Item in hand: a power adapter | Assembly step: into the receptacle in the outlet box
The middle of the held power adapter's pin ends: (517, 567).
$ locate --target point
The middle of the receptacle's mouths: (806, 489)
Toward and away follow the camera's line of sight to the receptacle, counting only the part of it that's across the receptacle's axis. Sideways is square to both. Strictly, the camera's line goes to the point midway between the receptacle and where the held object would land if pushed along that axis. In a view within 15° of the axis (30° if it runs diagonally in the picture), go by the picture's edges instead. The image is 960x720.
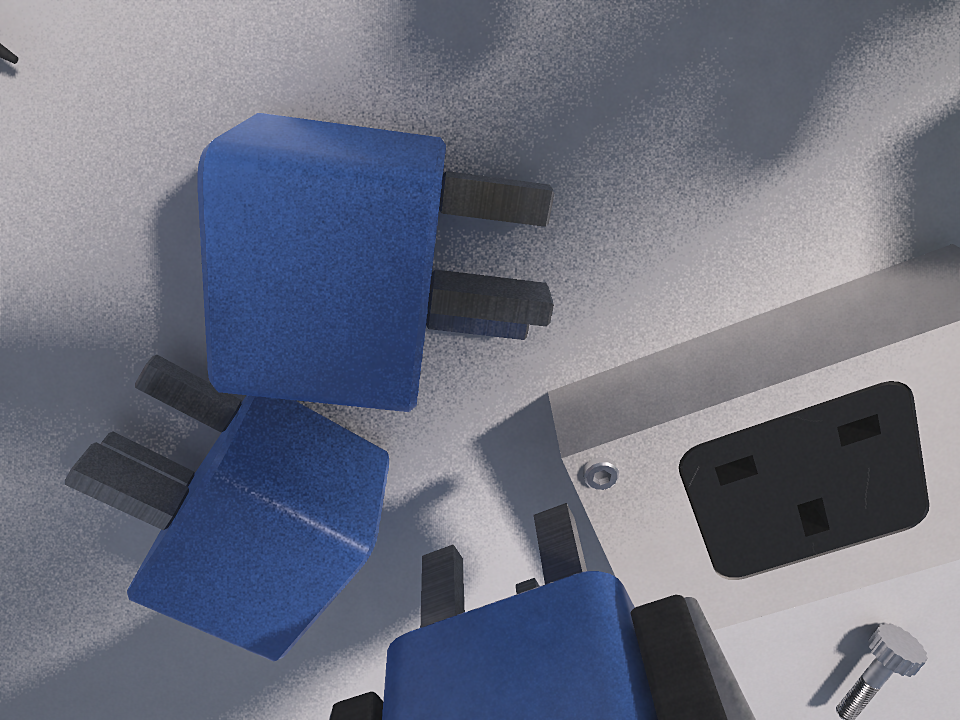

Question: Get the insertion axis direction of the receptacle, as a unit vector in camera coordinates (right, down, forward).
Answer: [-0.01, -0.47, 0.88]
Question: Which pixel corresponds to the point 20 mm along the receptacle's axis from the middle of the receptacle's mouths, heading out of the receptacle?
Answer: (862, 570)
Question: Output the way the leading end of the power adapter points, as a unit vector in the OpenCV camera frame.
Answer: [-0.05, -0.50, 0.86]
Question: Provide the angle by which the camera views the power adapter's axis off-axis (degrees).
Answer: 48°
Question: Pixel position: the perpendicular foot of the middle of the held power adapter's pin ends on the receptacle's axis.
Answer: (818, 506)
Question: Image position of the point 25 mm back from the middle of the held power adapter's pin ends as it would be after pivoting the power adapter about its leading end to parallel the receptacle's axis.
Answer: (528, 688)
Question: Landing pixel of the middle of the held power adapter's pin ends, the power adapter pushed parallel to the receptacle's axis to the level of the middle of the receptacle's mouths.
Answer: (515, 548)
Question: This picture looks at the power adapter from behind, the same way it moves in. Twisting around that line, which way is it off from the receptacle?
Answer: Counterclockwise.
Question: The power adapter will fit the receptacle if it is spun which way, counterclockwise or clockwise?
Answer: clockwise
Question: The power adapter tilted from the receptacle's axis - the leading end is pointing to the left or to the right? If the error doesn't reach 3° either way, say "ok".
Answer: ok
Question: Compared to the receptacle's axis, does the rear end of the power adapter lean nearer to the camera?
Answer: No
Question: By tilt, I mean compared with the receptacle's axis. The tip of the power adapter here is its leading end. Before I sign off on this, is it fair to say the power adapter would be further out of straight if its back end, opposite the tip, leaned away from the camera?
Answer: Yes
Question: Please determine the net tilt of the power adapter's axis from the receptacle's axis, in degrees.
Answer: 3°
